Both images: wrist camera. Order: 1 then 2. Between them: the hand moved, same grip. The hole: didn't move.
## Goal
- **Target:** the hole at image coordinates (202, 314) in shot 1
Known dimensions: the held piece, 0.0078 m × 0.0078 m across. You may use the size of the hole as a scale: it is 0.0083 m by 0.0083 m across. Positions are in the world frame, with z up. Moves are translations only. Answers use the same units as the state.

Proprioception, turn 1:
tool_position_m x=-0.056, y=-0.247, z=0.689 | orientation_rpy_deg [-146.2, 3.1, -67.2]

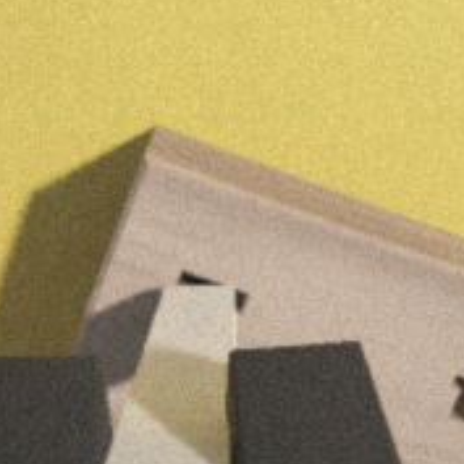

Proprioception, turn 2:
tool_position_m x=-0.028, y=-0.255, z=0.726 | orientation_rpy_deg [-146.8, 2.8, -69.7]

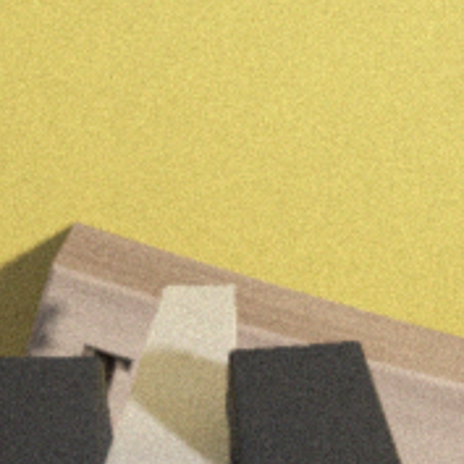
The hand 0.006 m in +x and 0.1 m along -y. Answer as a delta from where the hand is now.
x=0.006, y=-0.100, z=0.000

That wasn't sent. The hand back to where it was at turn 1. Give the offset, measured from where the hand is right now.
x=-0.028, y=0.008, z=-0.037
